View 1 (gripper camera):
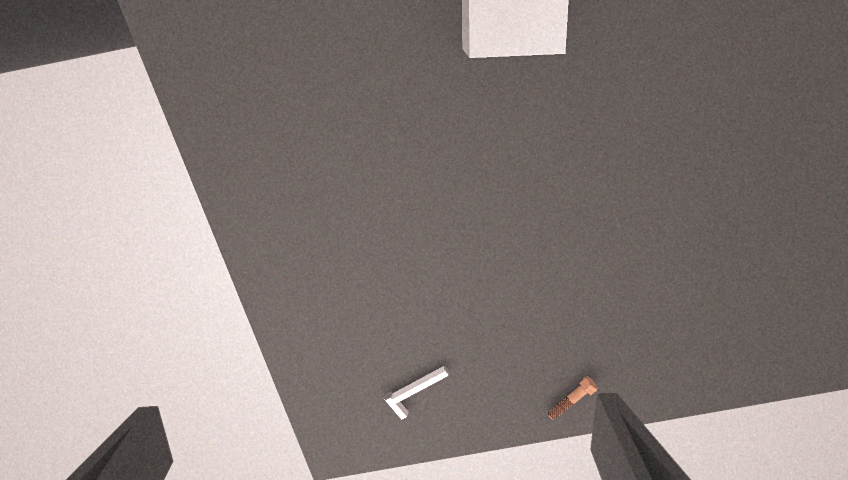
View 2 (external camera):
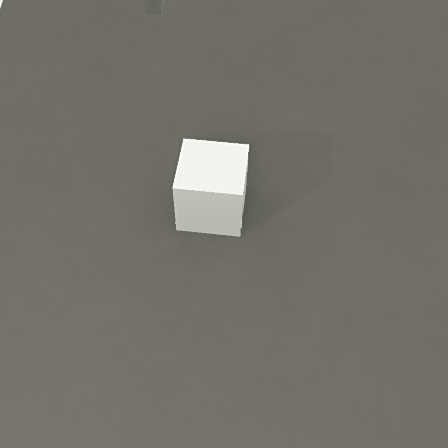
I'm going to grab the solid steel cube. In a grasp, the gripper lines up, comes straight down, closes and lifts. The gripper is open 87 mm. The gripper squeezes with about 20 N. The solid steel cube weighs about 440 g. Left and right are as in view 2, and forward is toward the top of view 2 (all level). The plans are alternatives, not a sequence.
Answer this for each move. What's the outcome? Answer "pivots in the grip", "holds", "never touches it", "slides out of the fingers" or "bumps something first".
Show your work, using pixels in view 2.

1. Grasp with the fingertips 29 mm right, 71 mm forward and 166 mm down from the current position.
Open fingertips: (91, 175) and (235, 192)
Their height above the table: 19 mm
Way in: a finger hits the solid steel cube at (234, 179).
Answer: bumps something first

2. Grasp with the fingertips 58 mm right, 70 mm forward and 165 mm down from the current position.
Open fingertips: (138, 178) and (283, 193)
Their height above the table: 19 mm
Way in: clear.
The fingers overlap it by 19 mm from their tips.
Width at the pads: 38 mm
Once gripped, the pads press on it head-on.
Weight: about 440 g
Center of mass: (212, 188), 2 mm horizontally from the middle of where it's gripped
The pads can hold that.
Answer: holds

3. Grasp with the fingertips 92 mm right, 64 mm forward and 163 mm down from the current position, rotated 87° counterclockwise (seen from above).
Open fingertips: (259, 252) and (278, 139)
Their height above the table: 22 mm
Way in: clear.
Between the pads: nothing. They close 6 mm to the side of it.
Answer: never touches it
